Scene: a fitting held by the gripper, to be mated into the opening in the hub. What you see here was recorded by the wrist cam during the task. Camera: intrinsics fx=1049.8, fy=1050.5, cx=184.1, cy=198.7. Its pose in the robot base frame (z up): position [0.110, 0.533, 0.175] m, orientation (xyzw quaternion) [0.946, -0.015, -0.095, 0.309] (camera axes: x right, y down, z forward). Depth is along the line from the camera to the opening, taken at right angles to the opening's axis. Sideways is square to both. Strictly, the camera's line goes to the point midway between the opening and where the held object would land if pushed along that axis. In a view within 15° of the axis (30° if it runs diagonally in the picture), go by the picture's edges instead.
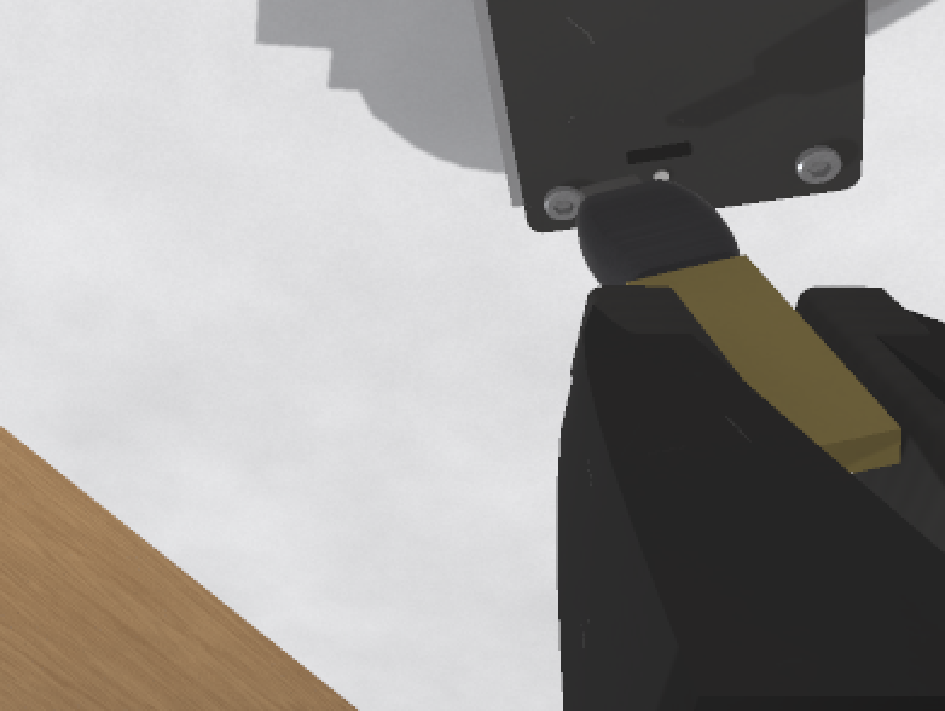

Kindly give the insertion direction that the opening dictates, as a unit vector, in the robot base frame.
[0.00, 0.00, -1.00]

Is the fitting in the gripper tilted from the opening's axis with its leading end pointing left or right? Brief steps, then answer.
Leading end at (607, 186)
50 mm back along its center line: (798, 424)
If it were straight, that would be at (681, 475)
The difference has a component of 128.2 px right
At about 11.27 px/mm, that's 128.2 / 11.27 = 11.4 mm
Its back end leans asin(11.4 / 50) = 13° that way, so its leading end points left
Answer: Left

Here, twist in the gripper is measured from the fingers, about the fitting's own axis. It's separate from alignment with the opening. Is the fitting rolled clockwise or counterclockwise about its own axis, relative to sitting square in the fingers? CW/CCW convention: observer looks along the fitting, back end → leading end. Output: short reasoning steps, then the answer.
Across its leading end, its midline runs from (578, 193) to (636, 179)
Square in the fingers, that would run from (579, 185) to (636, 186)
So it's rolled about 17° counterclockwise
Answer: Counterclockwise

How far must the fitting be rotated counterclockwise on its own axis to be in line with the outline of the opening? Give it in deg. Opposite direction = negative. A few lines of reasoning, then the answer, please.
Across its leading end, its midline runs from (578, 193) to (636, 179)
Matched to the opening, that would run from (579, 194) to (636, 178)
So it's rolled about 2° clockwise
Answer: 2

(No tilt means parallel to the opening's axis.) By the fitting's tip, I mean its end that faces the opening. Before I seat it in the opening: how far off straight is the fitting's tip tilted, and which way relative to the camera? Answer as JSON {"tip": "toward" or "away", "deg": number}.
{"tip": "away", "deg": 4}

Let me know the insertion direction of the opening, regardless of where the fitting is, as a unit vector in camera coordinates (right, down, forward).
[0.17, -0.59, 0.79]

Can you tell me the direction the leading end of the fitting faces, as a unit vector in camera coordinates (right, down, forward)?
[-0.01, -0.47, 0.88]

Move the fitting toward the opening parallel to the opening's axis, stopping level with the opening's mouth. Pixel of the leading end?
(600, 160)
